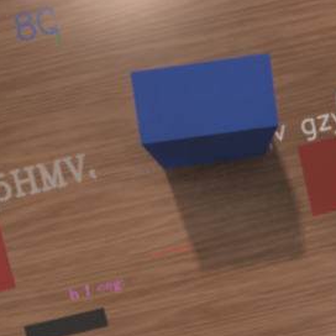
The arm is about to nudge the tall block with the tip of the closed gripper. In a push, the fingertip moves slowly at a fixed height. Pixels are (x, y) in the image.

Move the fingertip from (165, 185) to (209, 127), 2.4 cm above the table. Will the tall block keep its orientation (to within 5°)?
No.
